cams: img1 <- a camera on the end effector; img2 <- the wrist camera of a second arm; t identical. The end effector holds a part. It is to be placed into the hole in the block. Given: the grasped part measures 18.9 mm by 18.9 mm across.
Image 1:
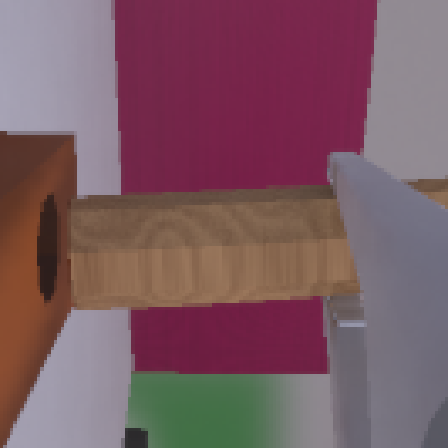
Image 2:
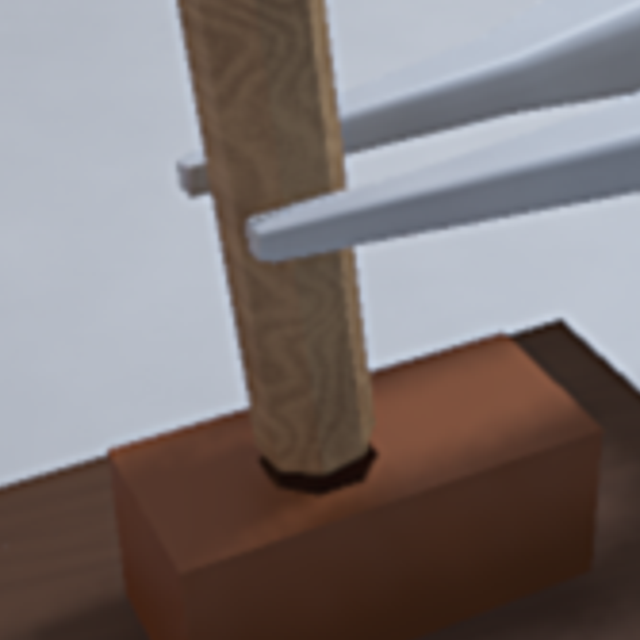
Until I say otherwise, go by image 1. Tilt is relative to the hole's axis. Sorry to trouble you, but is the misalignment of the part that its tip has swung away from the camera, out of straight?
No

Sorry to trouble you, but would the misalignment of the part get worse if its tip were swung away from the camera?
No

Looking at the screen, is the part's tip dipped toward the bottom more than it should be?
Yes

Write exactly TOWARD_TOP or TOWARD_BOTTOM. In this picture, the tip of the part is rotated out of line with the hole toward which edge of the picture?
TOWARD_BOTTOM

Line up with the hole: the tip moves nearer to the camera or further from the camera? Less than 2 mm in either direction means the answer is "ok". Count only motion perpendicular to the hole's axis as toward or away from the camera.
ok

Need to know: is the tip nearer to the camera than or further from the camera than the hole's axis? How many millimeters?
0.2 mm further

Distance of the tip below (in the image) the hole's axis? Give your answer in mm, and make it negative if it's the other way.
0.8
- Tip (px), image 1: (72, 253)
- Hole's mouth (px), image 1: (48, 248)
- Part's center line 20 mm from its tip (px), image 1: (183, 248)
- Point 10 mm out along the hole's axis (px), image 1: (103, 250)
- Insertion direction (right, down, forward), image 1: [-1.00, -0.02, 0.01]
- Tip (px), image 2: (316, 435)
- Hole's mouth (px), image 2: (318, 457)
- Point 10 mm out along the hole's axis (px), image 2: (316, 410)
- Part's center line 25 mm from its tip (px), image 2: (299, 320)
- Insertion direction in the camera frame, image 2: [-0.03, 0.85, 0.52]
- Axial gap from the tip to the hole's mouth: 4.3 mm
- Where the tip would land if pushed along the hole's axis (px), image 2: (316, 455)
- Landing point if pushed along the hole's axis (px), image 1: (49, 252)
